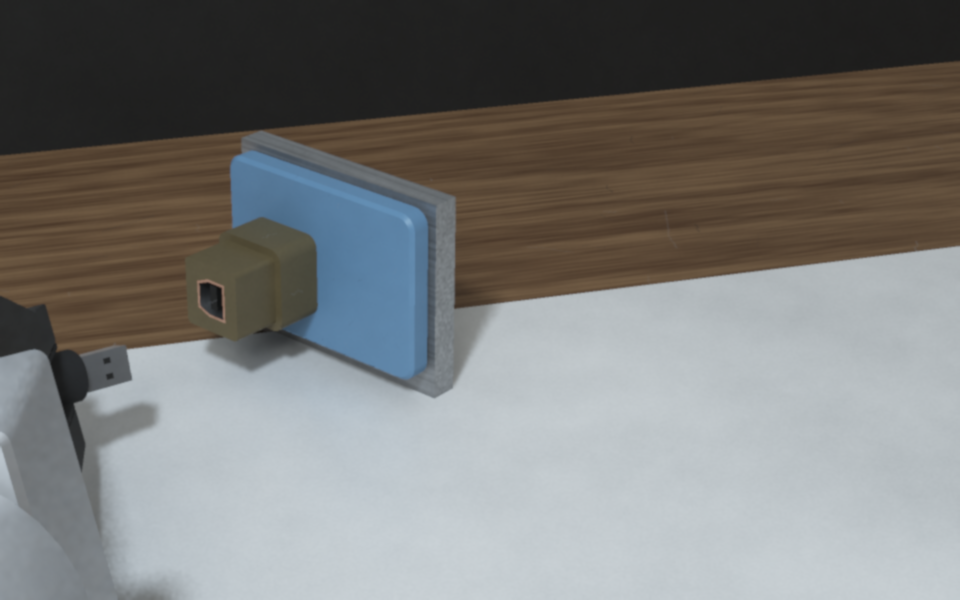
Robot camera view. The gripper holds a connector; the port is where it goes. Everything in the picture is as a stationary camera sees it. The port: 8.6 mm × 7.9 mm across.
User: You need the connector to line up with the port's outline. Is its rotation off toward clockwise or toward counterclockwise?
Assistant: It's off toward counterclockwise.

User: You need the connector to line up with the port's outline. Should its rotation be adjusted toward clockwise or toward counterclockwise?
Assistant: It should be adjusted toward clockwise.

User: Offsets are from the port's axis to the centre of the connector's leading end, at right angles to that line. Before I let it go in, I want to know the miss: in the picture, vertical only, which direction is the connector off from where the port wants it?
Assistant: Down

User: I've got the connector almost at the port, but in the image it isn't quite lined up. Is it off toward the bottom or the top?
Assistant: bottom

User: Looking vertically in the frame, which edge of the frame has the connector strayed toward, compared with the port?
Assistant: The bottom edge

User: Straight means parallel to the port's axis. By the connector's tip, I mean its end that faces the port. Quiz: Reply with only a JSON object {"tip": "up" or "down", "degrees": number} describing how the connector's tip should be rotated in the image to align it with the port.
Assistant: {"tip": "up", "degrees": 8}

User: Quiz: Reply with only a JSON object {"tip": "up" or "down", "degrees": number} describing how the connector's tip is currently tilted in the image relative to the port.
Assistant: {"tip": "down", "degrees": 8}

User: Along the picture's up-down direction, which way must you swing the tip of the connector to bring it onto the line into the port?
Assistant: Upward

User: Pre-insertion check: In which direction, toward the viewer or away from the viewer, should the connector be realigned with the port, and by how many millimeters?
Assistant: Away from the viewer, 7.6 mm

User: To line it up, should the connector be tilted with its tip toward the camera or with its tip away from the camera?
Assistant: Tilt it 2° with its tip away from the camera.

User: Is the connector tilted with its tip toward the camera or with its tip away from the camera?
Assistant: It's tilted 2° with its tip toward the camera.
